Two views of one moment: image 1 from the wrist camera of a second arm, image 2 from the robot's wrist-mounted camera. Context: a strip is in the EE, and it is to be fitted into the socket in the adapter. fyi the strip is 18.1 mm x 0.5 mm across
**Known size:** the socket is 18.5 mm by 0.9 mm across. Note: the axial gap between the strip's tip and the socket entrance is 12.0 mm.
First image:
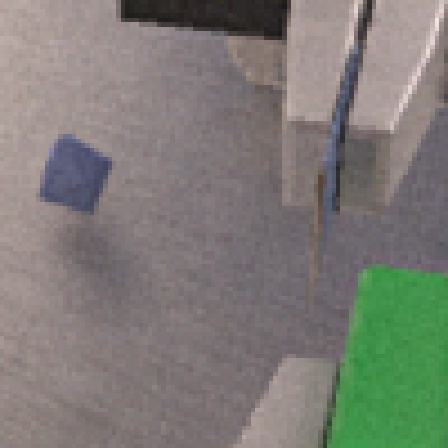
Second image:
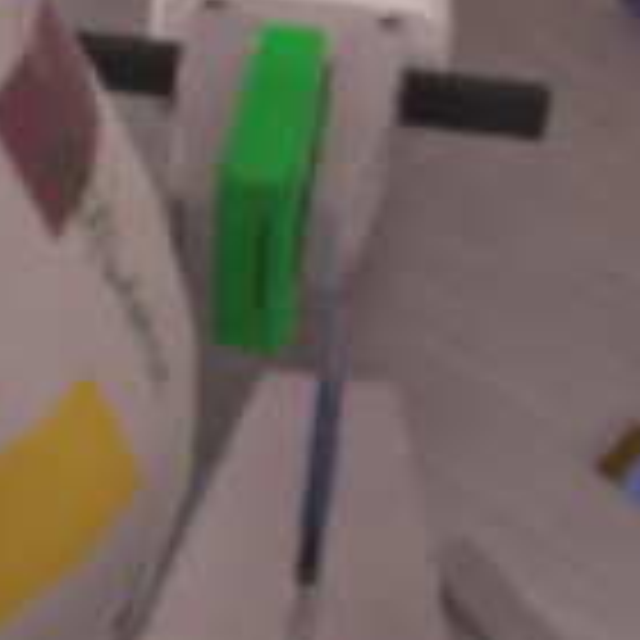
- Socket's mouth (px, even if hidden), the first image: (389, 366)
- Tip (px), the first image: (310, 261)
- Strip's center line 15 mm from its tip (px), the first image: (325, 202)
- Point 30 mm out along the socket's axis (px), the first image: (407, 239)
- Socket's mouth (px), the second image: (260, 267)
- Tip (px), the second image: (341, 289)
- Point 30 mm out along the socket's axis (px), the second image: (232, 397)
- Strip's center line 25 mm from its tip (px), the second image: (327, 407)
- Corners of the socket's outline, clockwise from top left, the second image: (260, 218), (266, 218), (260, 314), (254, 313)
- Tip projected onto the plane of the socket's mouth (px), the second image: (347, 242)
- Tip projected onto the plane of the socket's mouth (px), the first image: (296, 314)
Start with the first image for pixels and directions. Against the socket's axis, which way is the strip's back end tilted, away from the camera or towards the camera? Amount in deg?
0°
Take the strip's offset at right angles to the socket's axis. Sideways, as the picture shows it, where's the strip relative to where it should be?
Too far left
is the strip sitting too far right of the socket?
no
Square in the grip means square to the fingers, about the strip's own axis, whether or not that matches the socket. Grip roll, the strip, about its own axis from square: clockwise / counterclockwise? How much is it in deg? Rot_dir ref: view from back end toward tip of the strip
1° clockwise
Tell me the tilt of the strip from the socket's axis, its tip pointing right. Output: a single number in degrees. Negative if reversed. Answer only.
0
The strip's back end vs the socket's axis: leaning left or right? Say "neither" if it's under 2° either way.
neither
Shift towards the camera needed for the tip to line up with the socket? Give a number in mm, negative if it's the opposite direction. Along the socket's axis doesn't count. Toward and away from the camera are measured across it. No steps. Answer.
-5.7
